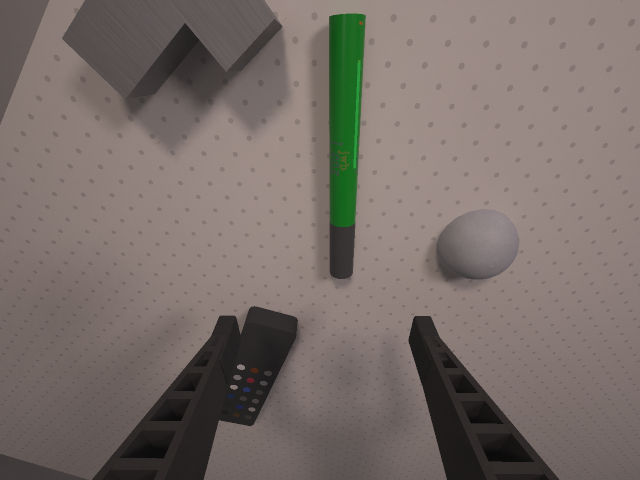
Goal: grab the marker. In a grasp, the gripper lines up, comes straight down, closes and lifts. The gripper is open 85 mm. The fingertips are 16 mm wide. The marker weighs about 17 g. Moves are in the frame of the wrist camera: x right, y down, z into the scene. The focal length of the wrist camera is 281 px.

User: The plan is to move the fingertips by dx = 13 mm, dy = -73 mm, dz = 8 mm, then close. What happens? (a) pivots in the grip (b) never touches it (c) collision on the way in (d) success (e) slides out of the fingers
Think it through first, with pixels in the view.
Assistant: Open fingertips: (269, 185) and (431, 184)
Their height above the table: 22 mm
Way in: clear.
Between the pads: nothing. They close 6 mm short of it.
Answer: b

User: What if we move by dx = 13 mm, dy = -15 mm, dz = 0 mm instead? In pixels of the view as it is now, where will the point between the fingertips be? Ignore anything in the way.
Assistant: (350, 299)

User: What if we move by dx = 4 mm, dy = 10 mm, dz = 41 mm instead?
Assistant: (329, 324)
